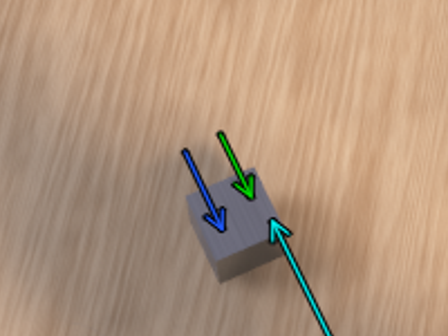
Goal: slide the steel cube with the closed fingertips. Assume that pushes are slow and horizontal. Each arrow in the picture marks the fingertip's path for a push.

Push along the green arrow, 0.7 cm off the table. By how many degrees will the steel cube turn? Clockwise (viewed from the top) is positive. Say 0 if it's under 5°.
28
